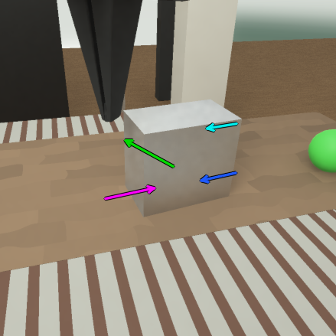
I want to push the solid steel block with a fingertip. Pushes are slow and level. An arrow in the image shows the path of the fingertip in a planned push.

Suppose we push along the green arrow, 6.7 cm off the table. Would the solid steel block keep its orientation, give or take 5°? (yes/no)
no
